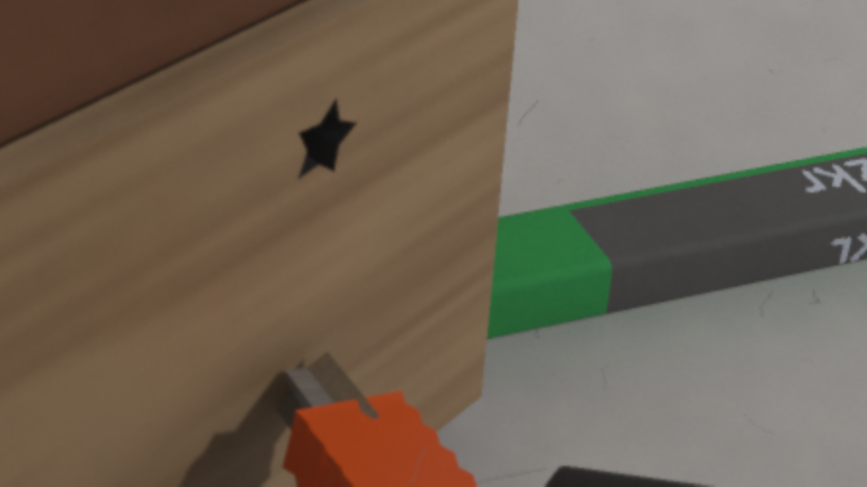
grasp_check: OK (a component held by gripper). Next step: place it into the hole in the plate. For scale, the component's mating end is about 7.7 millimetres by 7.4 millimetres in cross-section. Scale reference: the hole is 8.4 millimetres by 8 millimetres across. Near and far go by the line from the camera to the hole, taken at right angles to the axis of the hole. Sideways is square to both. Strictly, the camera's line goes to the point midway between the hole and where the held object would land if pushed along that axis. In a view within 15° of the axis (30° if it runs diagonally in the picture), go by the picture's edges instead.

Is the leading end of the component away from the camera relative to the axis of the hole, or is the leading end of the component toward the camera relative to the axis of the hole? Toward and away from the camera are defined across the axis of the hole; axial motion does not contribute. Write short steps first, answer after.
Tip at (308, 383), hole at (325, 141)
Gap along the axis ≈ 1.2 mm
Pushed straight in, it lands at (299, 377)
Its miss has a component of 102.4 px away from the camera
Scale that way ≈ 5.62 px/mm
Offset = 102.4 / 5.62 = 18.2 mm
Answer: Away
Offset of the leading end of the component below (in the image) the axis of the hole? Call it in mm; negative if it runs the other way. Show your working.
Tip at (308, 383), hole at (325, 141)
Gap along the axis ≈ 1.2 mm
Pushed straight in, it lands at (299, 377)
Its miss has a component of 212.2 px down in the image
Scale that way ≈ 10.5 px/mm
Offset = 212.2 / 10.5 = 20.2 mm
Answer: +20.2
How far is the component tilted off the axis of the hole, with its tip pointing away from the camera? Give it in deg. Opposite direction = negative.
+11
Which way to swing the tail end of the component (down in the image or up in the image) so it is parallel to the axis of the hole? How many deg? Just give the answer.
Up, 12°
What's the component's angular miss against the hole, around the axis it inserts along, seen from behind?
12 degrees clockwise
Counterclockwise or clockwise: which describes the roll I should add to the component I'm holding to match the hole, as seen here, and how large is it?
Counterclockwise, 12°.
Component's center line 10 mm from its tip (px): (360, 452)
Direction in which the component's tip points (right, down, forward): [-0.42, -0.41, 0.81]
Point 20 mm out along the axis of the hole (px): (501, 240)
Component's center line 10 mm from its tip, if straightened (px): (384, 439)
